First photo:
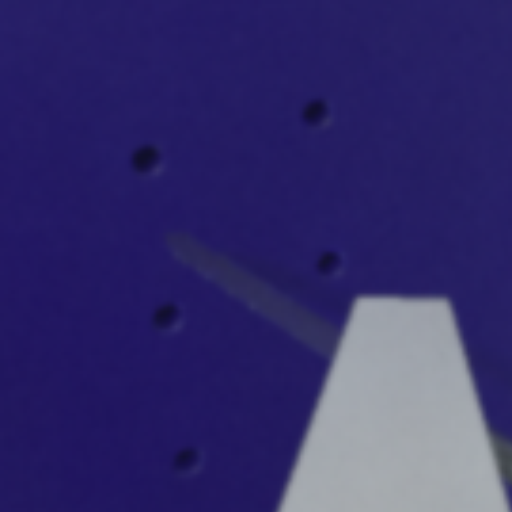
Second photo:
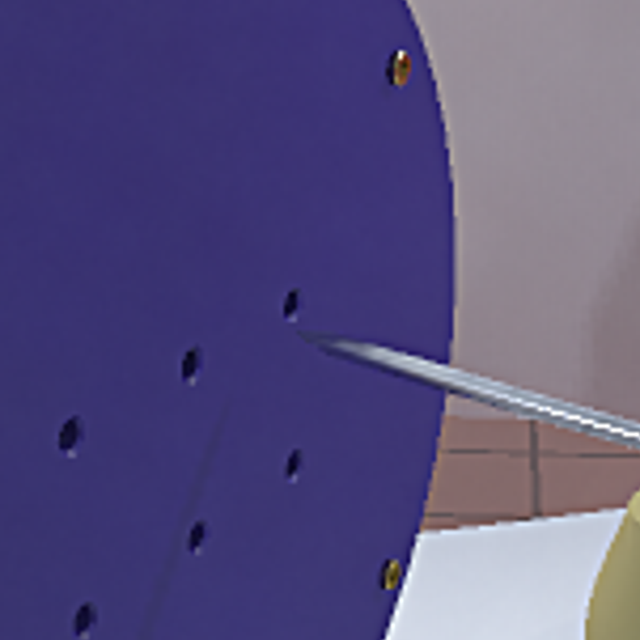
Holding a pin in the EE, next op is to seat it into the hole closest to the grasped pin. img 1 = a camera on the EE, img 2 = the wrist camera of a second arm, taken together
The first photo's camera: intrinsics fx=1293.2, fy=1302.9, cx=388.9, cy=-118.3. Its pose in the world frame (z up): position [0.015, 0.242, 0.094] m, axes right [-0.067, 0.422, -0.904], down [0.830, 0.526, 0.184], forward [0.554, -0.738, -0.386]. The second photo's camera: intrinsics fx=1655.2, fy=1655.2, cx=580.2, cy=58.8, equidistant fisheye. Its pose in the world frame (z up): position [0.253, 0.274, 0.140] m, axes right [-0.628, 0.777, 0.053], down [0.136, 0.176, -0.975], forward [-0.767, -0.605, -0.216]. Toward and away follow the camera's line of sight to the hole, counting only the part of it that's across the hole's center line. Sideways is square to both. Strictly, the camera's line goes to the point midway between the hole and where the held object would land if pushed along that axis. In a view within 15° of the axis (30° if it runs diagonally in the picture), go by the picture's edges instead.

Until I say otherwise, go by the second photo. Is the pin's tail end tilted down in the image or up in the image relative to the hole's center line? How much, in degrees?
down, 4.6°
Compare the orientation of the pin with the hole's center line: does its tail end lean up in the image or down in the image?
down
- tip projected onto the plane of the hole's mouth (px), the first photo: [155, 215]
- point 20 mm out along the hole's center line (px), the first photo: [197, 246]
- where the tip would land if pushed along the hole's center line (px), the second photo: [262, 324]
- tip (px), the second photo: [296, 332]
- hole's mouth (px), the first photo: [147, 161]
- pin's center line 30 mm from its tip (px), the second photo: [544, 408]
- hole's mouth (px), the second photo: [293, 305]
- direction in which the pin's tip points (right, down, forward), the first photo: [-0.55, -0.04, 0.83]
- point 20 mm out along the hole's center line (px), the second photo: [442, 337]
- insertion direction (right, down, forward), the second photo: [-0.93, -0.13, 0.35]
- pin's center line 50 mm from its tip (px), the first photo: [409, 393]
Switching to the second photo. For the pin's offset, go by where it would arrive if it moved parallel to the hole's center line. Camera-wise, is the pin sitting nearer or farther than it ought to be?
nearer
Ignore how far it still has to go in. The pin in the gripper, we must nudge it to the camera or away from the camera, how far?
Away from the camera, 6.5 mm.
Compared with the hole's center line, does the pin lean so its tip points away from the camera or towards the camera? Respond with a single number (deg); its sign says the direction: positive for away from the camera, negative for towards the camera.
-13.8
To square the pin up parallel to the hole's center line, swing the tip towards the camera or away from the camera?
away
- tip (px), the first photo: [166, 234]
